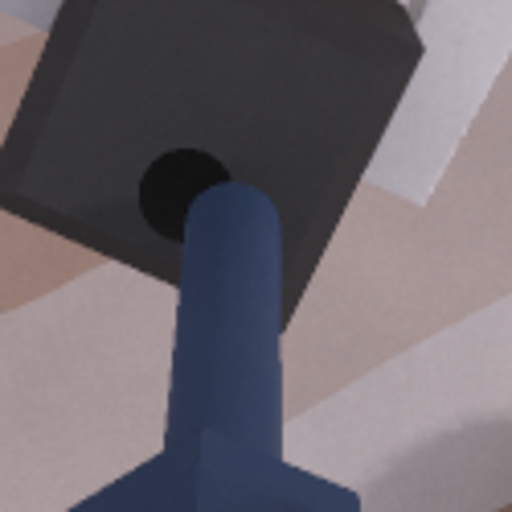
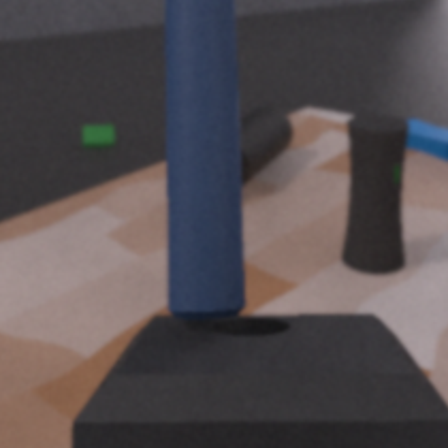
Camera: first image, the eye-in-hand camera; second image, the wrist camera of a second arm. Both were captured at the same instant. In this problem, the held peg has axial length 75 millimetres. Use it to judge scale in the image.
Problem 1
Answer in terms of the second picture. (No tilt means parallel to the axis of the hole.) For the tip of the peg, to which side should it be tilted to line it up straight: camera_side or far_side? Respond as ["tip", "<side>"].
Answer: ["tip", "far_side"]
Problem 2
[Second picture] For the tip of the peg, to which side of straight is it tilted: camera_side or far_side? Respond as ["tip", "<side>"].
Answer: ["tip", "camera_side"]
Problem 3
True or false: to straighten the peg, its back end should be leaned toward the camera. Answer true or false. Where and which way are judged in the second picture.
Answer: true
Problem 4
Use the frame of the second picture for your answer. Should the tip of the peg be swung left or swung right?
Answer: It should be swung left.
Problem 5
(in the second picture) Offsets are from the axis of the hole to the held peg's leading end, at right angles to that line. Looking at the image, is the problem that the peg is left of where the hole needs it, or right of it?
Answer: It's left of it.
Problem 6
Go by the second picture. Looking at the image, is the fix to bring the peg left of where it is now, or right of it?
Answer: The fix is to bring it right.
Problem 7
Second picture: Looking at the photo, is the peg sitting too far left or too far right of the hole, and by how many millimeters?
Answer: Too far left, 4.1 mm
